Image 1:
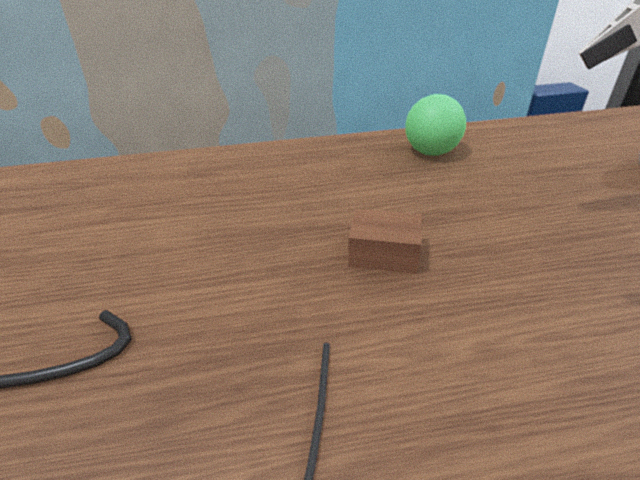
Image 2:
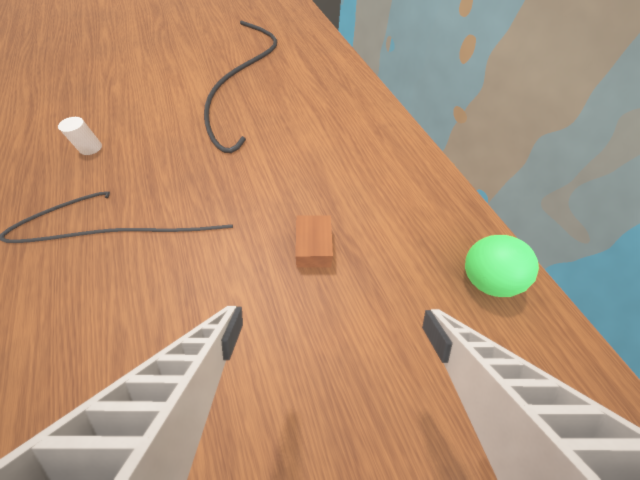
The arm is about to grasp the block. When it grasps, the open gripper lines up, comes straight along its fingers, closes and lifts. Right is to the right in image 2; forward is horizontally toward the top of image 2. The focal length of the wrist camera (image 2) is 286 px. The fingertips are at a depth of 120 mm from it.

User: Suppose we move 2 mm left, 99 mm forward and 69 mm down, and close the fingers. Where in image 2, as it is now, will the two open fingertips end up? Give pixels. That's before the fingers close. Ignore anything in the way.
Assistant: (274, 216) and (368, 218)

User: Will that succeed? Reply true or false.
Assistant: false
